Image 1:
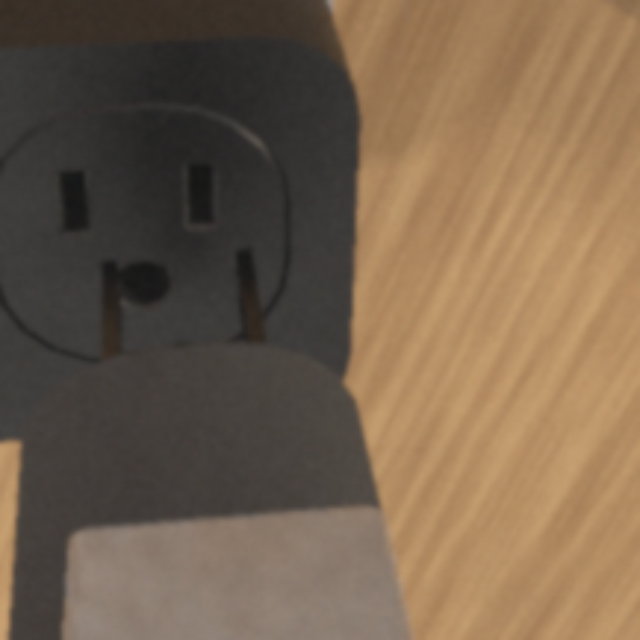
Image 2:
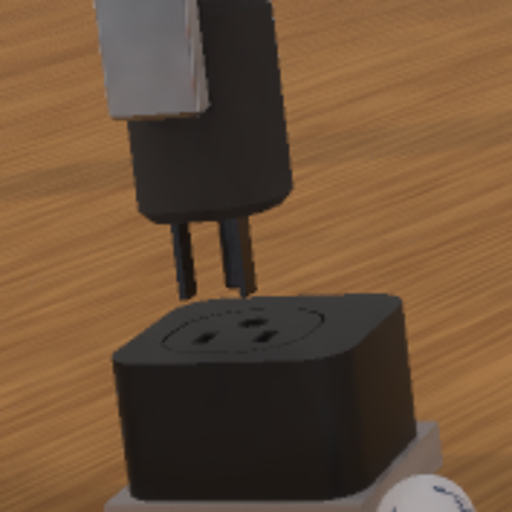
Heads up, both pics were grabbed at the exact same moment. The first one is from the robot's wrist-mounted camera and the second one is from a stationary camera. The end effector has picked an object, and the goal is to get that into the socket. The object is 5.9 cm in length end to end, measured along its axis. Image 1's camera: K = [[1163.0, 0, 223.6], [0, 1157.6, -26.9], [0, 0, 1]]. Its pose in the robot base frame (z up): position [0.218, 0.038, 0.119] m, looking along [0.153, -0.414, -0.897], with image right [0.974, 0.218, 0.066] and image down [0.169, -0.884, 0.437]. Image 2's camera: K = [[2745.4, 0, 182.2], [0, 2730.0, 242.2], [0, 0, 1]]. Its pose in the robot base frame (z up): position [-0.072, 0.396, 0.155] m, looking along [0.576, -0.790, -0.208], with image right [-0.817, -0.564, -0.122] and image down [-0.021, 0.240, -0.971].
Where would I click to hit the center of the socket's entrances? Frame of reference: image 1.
x=140, y=241
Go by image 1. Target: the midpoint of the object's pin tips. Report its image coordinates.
x=180, y=313
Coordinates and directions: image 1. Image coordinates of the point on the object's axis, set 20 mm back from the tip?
x=195, y=495
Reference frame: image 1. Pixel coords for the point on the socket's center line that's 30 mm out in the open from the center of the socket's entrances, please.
x=140, y=485
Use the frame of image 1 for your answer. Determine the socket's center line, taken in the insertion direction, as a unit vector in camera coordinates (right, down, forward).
[-0.07, -0.44, 0.90]
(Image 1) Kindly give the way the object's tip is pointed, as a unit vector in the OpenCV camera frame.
[-0.10, -0.51, 0.86]
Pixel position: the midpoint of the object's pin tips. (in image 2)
x=227, y=292
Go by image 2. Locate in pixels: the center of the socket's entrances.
x=243, y=330
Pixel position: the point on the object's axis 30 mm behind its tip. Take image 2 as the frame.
x=209, y=144
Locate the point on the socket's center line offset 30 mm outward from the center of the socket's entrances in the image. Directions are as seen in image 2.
x=225, y=184
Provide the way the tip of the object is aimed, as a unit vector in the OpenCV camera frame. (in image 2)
[0.12, 0.99, 0.12]
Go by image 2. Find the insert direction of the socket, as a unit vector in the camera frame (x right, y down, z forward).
[0.12, 0.97, 0.21]
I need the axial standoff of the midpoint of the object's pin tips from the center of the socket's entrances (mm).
7.2 mm
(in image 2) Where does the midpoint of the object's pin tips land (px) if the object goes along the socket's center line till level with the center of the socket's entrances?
x=231, y=326
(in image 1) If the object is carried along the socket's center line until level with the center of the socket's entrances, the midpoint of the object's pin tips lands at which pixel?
x=178, y=265
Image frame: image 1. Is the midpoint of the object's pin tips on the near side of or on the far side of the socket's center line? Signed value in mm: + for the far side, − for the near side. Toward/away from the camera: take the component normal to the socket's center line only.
3.3
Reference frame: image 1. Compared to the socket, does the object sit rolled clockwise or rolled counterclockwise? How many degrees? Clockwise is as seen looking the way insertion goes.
counterclockwise, 1°
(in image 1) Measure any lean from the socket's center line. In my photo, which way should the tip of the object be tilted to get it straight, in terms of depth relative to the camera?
Away from the camera
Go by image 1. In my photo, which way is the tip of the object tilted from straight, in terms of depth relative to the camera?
Toward the camera
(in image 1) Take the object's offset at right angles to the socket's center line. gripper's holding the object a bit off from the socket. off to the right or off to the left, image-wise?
to the right
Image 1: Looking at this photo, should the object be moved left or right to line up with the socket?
It should be moved left.
